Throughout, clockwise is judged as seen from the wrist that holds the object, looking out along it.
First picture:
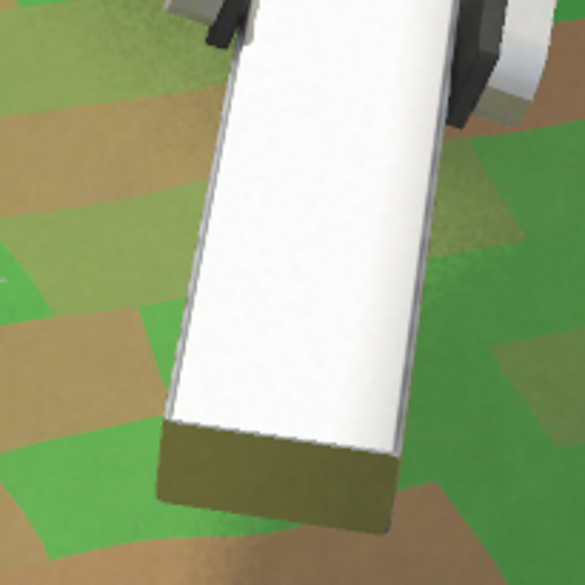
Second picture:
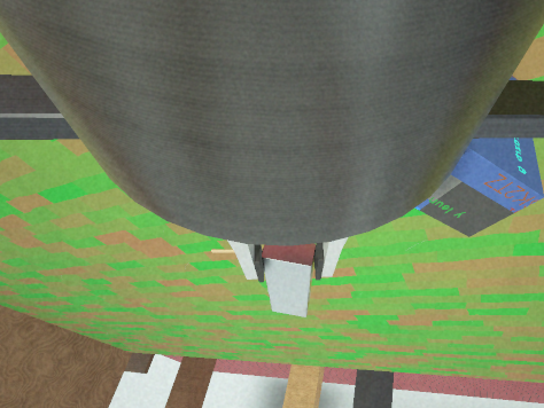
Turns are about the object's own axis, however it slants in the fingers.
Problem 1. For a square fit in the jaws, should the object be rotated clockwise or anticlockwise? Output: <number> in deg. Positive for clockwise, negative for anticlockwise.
-13.5
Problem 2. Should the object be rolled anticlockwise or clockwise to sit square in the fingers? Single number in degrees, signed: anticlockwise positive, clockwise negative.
13.5
